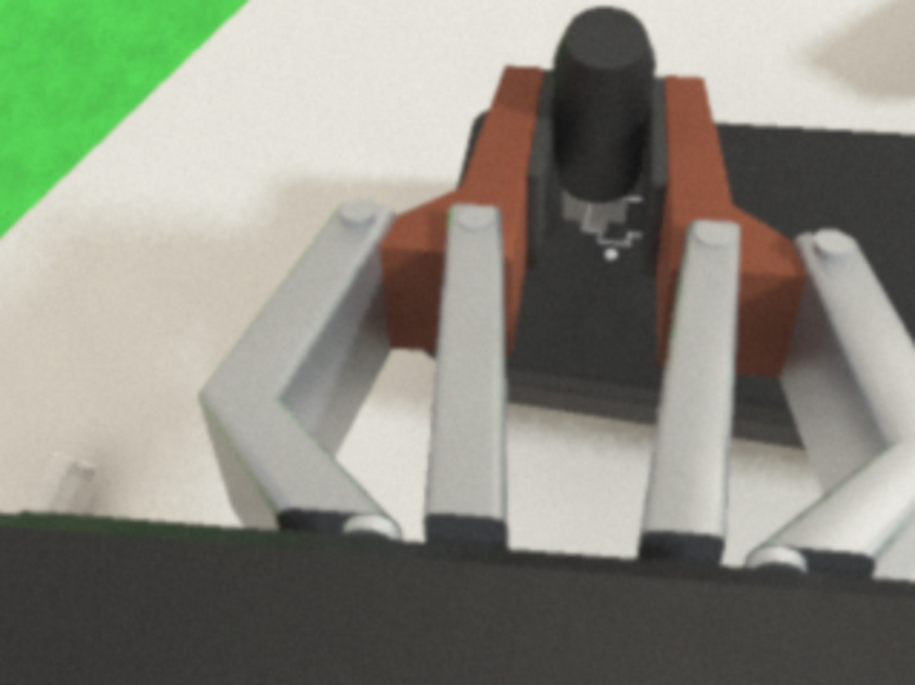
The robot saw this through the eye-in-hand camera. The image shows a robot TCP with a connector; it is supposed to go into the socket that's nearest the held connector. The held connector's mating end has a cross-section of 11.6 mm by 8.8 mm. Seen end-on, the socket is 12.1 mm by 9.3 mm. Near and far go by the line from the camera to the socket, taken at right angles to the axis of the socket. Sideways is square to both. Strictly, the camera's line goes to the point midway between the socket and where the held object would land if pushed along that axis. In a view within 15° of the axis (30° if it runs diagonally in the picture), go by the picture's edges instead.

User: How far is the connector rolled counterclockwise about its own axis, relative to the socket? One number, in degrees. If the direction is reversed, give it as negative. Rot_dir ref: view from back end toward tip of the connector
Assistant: 7.4
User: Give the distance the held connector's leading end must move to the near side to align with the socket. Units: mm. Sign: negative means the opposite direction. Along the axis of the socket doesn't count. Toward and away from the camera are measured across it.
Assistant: -0.4
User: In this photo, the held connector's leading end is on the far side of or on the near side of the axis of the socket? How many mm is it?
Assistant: 0.4 mm to the near side
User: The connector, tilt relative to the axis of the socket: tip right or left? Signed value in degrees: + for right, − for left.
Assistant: -14.9
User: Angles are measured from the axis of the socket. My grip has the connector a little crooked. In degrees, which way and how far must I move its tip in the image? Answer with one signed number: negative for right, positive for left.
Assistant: -14.9°
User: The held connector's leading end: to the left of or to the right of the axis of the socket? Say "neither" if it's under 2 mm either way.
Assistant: Left
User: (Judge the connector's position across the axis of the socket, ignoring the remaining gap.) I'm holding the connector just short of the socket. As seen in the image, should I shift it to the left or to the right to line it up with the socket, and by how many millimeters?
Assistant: To the right, 3.2 mm
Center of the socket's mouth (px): (618, 215)
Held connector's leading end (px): (595, 206)
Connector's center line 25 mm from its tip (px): (599, 140)
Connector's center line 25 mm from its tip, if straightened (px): (563, 152)
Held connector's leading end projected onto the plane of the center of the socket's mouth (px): (605, 224)
